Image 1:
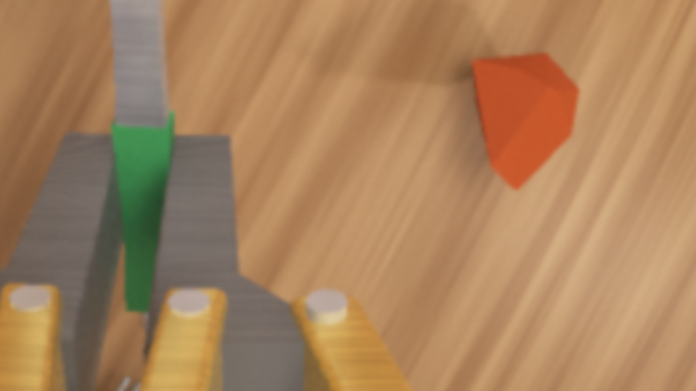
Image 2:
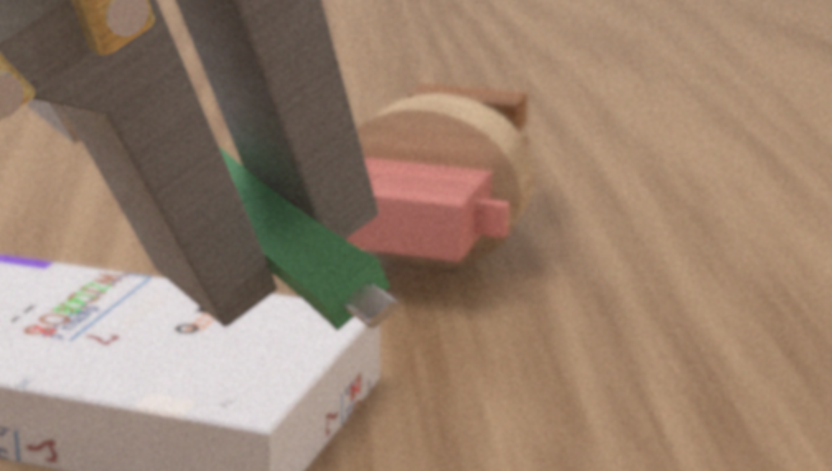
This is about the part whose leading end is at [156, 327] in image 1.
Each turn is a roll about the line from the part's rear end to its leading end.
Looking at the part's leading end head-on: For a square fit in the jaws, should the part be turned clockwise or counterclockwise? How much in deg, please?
clockwise, 4.5°

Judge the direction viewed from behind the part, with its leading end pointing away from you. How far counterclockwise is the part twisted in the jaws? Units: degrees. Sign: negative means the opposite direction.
-4.5

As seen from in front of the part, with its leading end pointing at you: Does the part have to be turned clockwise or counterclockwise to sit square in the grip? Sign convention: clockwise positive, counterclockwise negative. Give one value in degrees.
4.5
